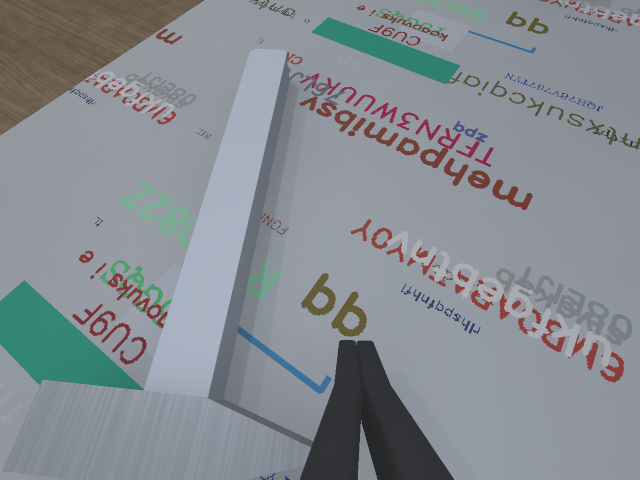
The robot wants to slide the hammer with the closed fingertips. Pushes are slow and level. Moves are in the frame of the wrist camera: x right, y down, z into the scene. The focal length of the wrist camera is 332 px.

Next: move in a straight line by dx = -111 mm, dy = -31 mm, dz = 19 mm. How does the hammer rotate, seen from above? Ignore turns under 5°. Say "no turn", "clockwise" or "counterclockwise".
counterclockwise

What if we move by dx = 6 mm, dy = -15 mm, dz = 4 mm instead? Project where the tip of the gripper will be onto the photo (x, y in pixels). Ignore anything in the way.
(370, 316)
